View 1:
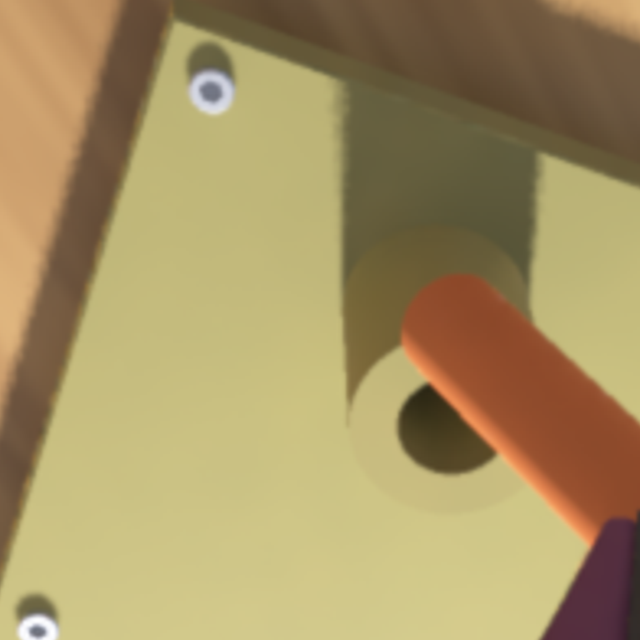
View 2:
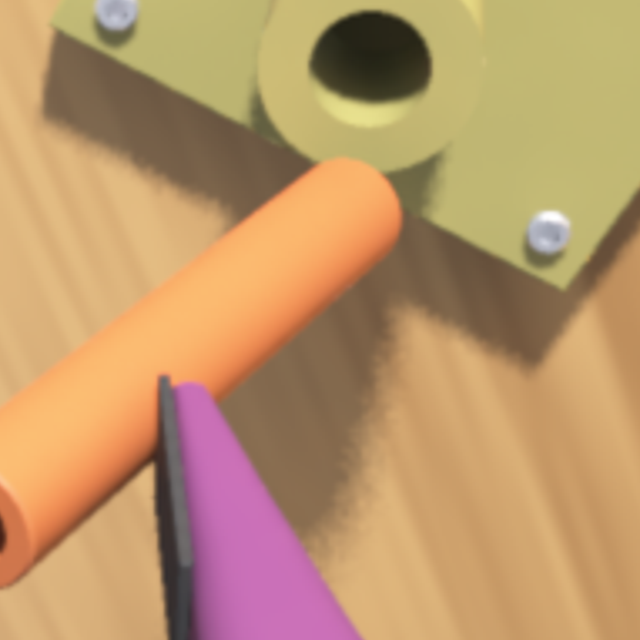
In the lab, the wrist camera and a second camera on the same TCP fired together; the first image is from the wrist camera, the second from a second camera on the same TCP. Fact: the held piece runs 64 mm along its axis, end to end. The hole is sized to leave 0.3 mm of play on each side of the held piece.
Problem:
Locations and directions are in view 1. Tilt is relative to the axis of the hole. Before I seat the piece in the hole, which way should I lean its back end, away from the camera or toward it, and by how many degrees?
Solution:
Toward the camera, by 3.4 degrees.

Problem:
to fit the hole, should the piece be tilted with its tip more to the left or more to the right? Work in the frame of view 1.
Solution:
right

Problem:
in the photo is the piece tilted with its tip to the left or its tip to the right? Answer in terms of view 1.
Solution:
left

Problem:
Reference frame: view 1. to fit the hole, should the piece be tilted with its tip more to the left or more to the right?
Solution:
right

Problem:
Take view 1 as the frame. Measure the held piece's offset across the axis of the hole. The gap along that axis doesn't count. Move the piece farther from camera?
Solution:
Yes

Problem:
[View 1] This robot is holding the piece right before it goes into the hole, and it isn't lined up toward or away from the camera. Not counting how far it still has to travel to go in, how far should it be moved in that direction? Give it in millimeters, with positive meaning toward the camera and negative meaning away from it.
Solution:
-12.4 mm

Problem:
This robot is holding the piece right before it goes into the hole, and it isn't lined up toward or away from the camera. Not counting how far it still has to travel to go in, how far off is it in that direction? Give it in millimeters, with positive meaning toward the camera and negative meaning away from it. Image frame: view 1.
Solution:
+12.4 mm
